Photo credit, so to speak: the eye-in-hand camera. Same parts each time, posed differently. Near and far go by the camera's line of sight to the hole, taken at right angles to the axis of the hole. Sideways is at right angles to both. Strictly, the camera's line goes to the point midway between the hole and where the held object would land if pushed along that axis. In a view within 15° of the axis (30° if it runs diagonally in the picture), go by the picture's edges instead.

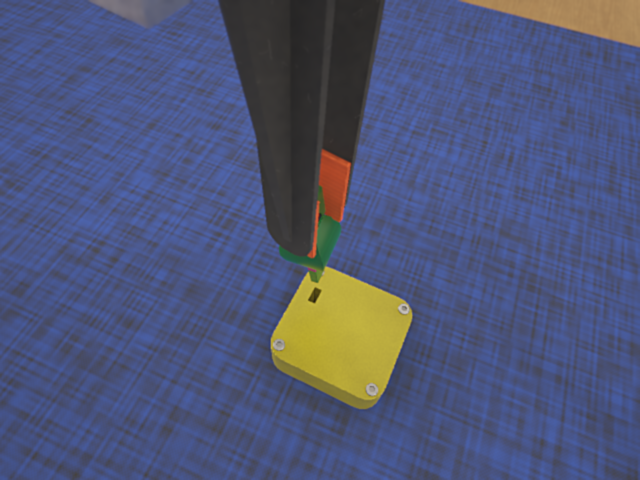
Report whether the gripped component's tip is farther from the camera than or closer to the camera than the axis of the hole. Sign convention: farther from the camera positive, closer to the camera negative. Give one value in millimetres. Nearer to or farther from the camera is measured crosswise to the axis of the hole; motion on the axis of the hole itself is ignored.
-2
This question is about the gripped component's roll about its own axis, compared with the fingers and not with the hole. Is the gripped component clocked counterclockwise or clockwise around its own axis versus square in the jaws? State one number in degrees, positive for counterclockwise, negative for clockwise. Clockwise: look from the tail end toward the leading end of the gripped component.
10
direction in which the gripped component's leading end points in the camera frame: [0.10, 0.55, 0.83]

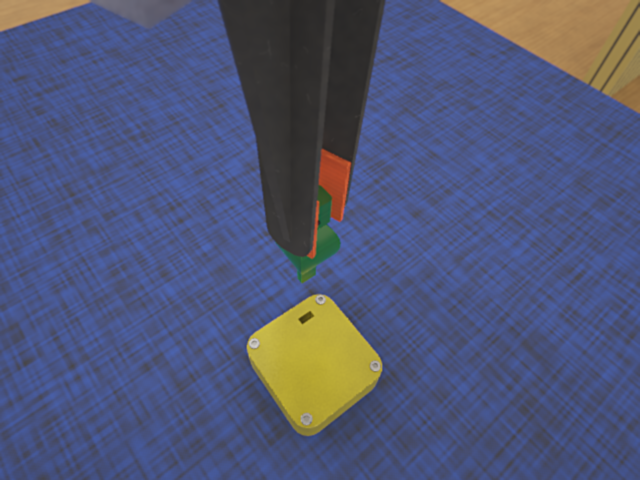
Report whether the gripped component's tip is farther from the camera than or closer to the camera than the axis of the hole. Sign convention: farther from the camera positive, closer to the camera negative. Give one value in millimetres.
-2
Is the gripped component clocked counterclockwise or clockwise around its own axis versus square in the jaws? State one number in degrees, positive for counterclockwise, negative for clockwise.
-21
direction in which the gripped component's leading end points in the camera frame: [-0.03, 0.56, 0.83]

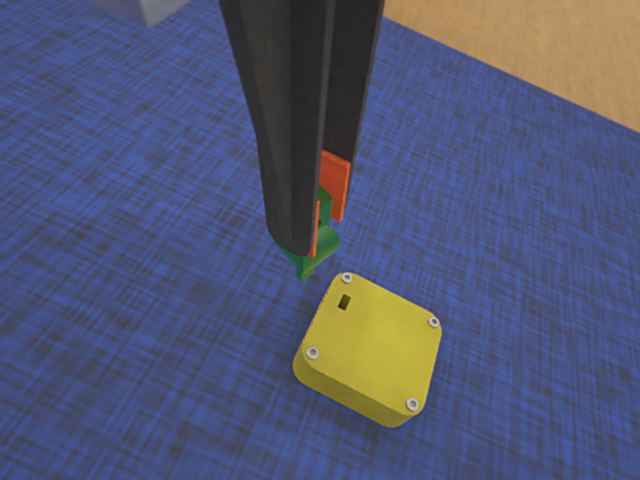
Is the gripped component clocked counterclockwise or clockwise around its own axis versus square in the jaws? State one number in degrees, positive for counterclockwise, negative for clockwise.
-16
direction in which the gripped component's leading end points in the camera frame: [-0.05, 0.54, 0.84]

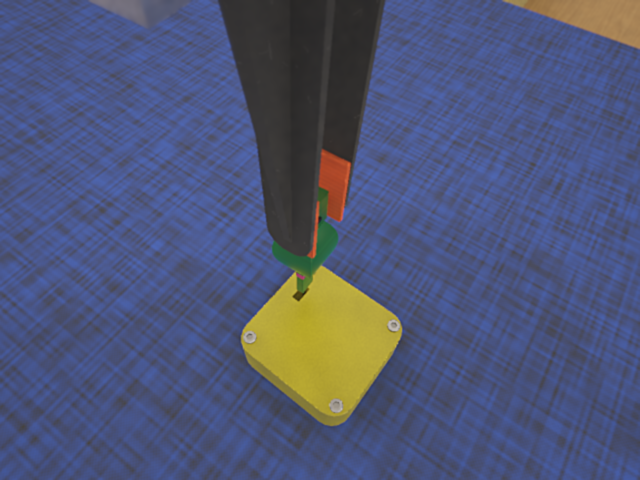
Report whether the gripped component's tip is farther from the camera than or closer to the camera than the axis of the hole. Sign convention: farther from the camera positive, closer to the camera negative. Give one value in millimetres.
-1
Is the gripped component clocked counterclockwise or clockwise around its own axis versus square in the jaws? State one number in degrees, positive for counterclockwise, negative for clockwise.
-1
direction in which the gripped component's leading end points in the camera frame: [-0.04, 0.64, 0.77]

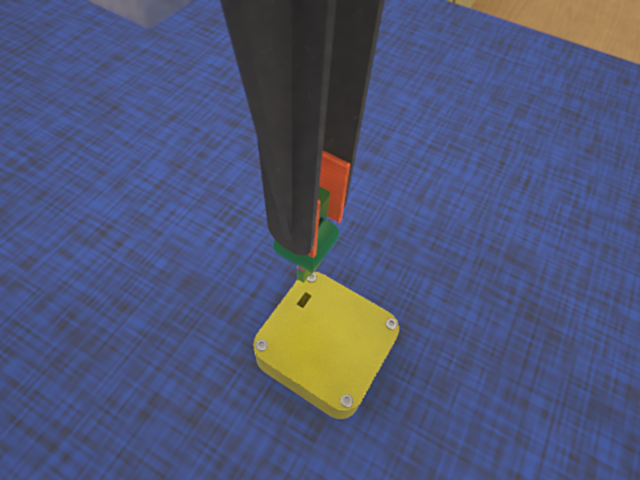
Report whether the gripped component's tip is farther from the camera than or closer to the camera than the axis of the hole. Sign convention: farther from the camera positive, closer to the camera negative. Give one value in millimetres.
0
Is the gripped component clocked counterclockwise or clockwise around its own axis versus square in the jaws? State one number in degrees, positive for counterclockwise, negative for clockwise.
0
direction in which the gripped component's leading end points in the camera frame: [-0.05, 0.54, 0.84]

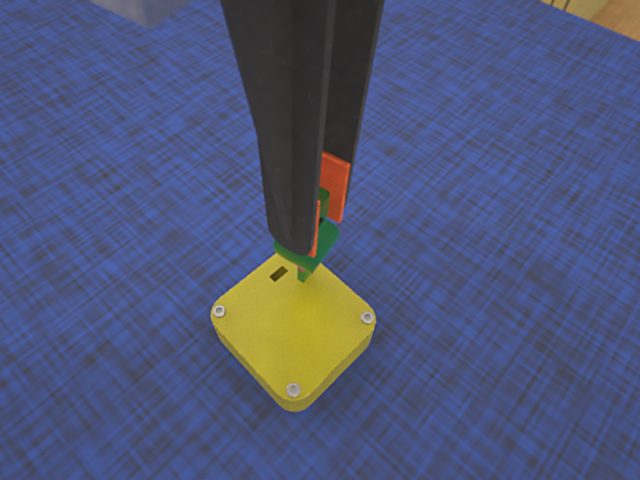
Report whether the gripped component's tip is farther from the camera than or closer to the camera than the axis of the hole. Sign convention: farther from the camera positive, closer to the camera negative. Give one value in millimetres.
-2
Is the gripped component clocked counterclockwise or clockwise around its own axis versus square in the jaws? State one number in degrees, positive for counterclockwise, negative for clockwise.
0
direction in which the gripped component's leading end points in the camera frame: [-0.05, 0.54, 0.84]
